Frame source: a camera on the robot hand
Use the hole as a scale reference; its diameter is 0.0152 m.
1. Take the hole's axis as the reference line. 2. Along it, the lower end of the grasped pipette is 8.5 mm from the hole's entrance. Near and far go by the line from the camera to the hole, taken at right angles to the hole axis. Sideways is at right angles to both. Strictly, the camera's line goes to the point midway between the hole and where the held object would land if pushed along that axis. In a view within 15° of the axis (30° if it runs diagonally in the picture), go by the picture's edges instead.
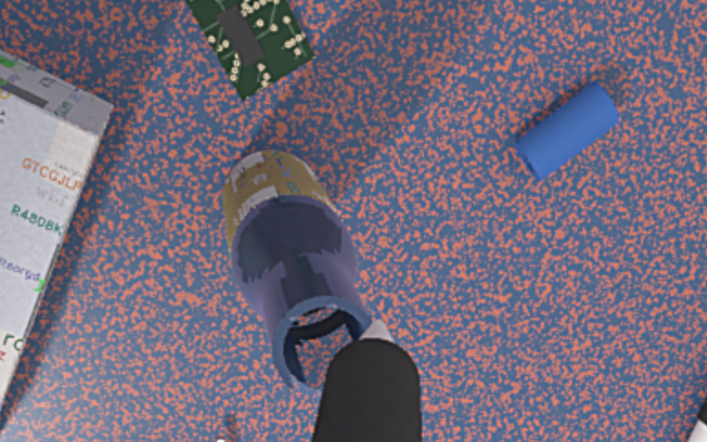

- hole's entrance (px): [326, 349]
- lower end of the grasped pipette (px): [378, 326]
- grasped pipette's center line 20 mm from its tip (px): [374, 362]
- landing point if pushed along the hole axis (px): [370, 311]
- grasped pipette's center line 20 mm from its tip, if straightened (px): [399, 366]

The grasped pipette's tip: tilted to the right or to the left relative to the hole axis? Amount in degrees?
9.1° right

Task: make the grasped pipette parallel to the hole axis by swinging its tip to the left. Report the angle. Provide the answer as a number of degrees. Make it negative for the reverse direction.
9.1

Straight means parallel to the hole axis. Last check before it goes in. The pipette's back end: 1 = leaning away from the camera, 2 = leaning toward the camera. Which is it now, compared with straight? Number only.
2

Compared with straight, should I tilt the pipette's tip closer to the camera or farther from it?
Closer to the camera.

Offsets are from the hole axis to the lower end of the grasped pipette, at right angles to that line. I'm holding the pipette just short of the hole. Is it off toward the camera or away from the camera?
It's off toward the camera.

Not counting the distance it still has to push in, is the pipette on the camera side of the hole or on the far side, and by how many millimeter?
On the camera side, 3.1 mm.
